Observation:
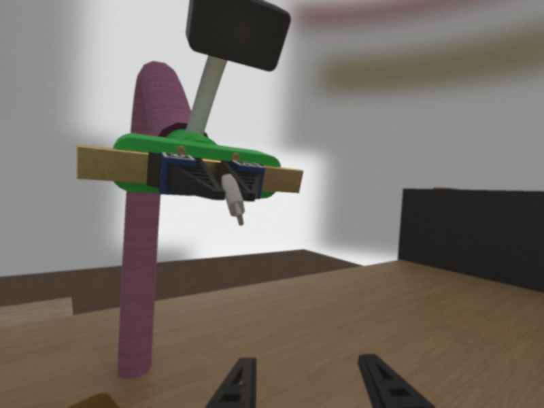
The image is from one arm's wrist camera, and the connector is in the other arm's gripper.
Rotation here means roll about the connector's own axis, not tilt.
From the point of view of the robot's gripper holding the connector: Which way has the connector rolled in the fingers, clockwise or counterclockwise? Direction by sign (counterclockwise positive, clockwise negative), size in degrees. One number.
-24
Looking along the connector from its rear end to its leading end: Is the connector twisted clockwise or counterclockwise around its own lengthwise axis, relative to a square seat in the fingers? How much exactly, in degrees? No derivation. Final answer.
clockwise, 24°
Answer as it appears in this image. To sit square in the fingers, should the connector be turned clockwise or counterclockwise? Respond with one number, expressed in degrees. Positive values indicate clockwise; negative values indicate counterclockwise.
24
